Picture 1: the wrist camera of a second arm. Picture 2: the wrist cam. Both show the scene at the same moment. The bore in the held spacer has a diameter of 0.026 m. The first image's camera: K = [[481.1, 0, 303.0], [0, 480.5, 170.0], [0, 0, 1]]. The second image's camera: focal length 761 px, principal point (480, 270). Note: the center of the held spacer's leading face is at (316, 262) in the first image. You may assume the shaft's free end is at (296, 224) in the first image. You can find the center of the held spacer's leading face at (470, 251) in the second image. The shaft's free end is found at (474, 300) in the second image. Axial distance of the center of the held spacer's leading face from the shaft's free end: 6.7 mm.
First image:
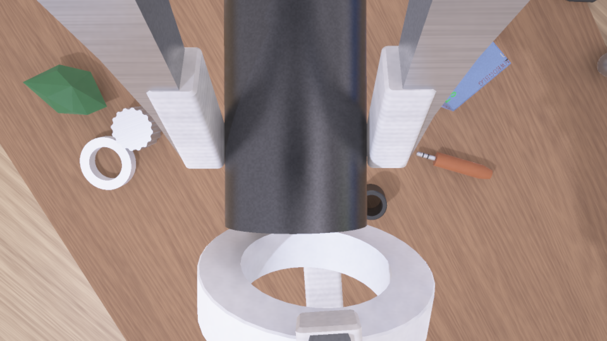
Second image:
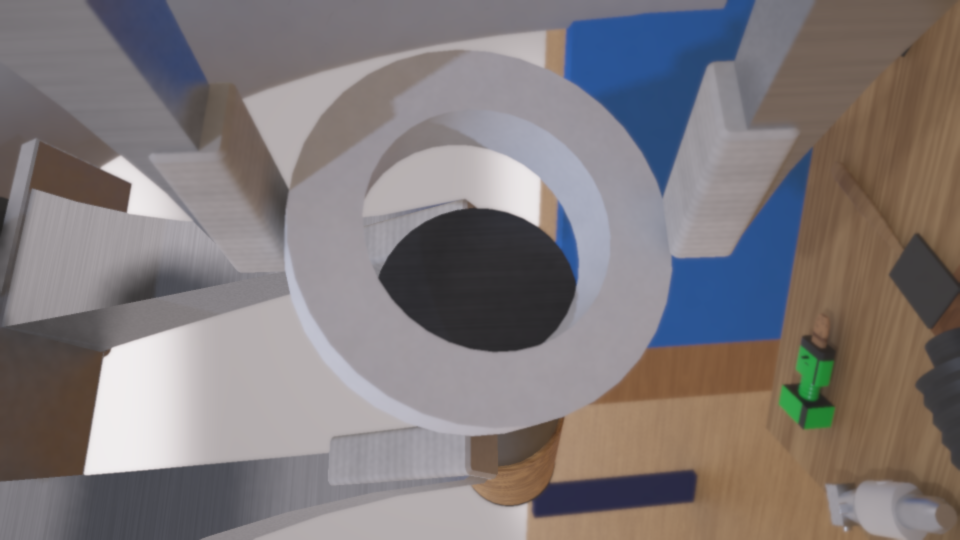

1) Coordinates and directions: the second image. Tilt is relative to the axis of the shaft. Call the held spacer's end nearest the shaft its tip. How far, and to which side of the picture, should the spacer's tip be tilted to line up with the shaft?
18° to the right
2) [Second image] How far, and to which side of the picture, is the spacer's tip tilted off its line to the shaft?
18° to the left
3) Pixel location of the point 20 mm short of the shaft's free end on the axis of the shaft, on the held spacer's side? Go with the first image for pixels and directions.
(296, 339)
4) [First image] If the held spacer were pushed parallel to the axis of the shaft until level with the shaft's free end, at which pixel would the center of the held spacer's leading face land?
(316, 224)
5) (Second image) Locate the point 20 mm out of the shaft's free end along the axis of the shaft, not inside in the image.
(459, 230)
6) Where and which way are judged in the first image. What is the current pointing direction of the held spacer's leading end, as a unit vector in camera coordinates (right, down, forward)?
[0.07, -0.94, -0.33]
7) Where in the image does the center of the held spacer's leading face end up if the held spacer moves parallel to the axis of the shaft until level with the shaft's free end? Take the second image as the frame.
(474, 273)
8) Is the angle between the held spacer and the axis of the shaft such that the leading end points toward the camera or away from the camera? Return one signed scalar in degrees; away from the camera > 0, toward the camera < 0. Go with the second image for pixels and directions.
8
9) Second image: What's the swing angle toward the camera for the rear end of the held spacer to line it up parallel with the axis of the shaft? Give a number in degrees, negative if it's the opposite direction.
-8
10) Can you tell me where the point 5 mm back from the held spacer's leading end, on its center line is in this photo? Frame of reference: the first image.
(314, 287)
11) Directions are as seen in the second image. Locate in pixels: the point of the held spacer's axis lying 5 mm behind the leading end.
(482, 237)
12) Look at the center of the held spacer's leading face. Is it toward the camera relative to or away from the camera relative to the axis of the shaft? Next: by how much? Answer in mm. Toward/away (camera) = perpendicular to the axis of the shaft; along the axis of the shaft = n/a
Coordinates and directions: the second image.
3 mm away
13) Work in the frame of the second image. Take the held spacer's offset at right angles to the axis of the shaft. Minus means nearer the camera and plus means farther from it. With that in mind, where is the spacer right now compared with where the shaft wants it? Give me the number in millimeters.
+3 mm
